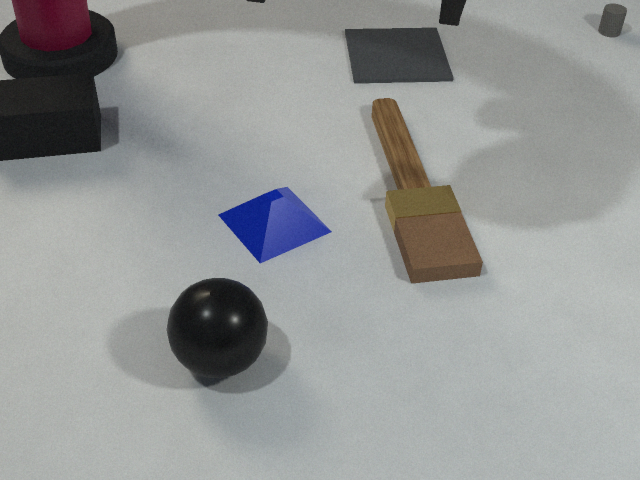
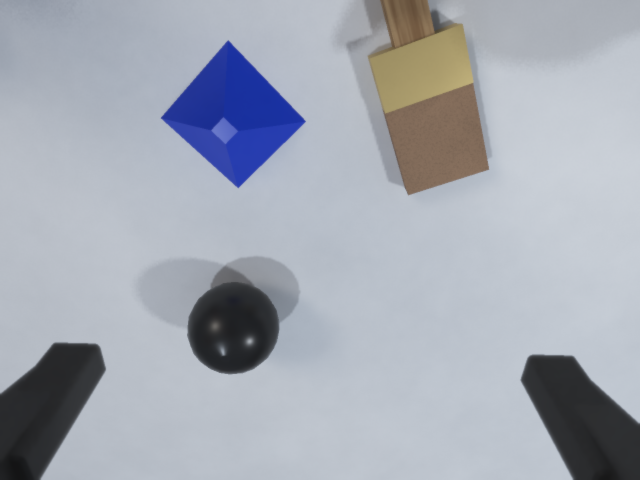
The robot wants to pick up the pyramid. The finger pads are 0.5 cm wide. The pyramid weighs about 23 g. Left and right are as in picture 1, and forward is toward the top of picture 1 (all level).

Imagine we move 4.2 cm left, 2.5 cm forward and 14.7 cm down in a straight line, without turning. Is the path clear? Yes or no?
Yes
